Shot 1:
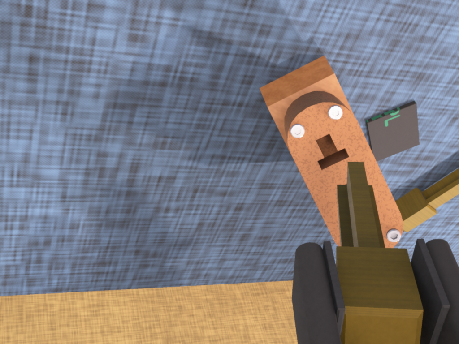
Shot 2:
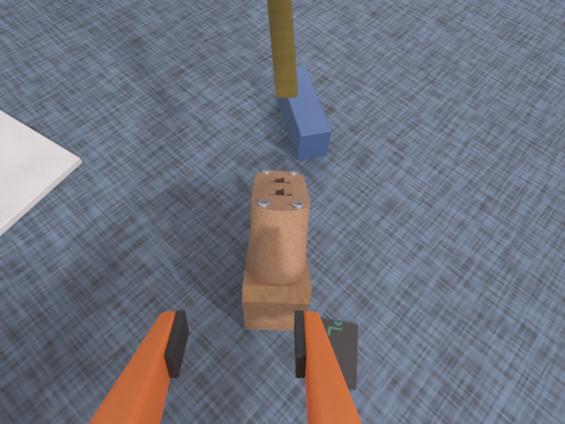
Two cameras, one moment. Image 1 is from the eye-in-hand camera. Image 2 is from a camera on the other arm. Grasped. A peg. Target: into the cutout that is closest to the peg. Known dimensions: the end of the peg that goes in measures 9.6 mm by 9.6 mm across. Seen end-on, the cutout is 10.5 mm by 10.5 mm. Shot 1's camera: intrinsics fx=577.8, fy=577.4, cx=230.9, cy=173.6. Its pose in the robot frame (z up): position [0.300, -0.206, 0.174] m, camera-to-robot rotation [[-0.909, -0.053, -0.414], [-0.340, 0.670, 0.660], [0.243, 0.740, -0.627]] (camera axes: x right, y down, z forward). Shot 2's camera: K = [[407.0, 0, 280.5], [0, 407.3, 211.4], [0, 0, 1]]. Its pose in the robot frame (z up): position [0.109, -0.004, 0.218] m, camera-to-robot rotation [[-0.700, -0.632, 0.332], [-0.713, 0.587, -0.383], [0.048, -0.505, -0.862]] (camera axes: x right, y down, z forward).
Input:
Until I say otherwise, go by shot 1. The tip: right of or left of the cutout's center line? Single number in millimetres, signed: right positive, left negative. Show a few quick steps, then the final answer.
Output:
Tip at (354, 177), cutout at (329, 150)
Gap along the axis ≈ 40.8 mm
Pushed straight in, it lands at (336, 147)
Its miss has a component of 7.7 px right
Scale that way ≈ 2.92 px/mm
Offset = 7.7 / 2.92 = 2.6 mm
Answer: 2.6
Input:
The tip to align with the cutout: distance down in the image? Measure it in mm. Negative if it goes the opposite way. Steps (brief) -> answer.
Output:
Tip at (354, 177), cutout at (329, 150)
Gap along the axis ≈ 40.8 mm
Pushed straight in, it lands at (336, 147)
Its miss has a component of 3.4 px up in the image
Scale that way ≈ 2.83 px/mm
Offset = 3.4 / 2.83 = 1.2 mm
Answer: 1.2
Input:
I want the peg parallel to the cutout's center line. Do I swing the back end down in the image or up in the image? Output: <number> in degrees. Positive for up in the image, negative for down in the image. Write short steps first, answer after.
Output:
Tip at (354, 177)
50 mm back along its center line: (369, 280)
If it were straight, that would be at (394, 245)
The difference has a component of 37.0 px down in the image
At about 4.74 px/mm, that's 37.0 / 4.74 = 7.8 mm
Its back end leans asin(7.8 / 50) = 9° that way, so its tip points up in the image
Answer: 9
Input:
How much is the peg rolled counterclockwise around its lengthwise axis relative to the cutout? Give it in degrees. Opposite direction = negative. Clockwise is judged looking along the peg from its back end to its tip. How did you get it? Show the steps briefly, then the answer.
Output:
Across its tip, its midline runs from (337, 177) to (372, 178)
Matched to the cutout, that would run from (338, 184) to (371, 171)
So it's rolled about 26° clockwise
Answer: -26
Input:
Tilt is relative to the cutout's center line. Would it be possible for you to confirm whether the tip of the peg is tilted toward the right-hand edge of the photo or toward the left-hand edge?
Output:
It is tilted toward the right-hand edge.
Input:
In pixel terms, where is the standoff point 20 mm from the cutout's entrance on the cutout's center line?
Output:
(336, 164)
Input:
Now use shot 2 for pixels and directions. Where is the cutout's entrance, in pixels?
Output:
(279, 179)
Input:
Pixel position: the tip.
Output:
(289, 95)
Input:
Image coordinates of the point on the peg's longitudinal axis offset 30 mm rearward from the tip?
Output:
(284, 24)
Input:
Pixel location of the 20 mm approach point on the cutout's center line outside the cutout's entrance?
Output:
(281, 139)
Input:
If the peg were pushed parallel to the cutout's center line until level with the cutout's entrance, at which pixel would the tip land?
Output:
(285, 180)
